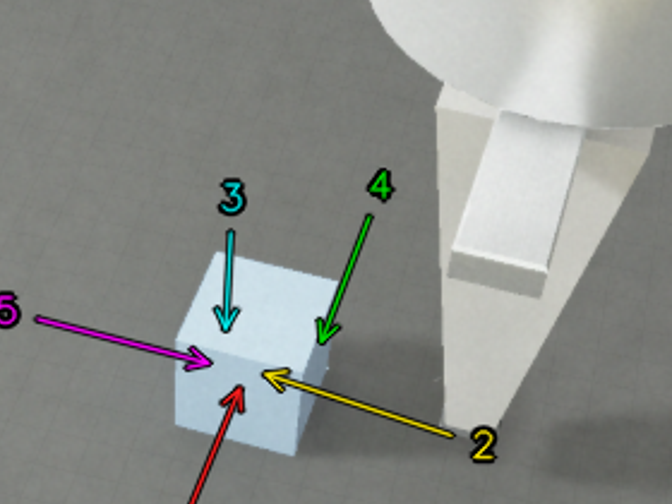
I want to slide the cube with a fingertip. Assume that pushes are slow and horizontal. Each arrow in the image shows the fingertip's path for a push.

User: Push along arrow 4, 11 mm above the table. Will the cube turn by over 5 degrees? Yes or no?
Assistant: Yes

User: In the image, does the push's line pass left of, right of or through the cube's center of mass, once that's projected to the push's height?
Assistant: Right of it

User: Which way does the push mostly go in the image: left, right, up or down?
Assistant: down

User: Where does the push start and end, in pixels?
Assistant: From (369, 216) to (321, 341)
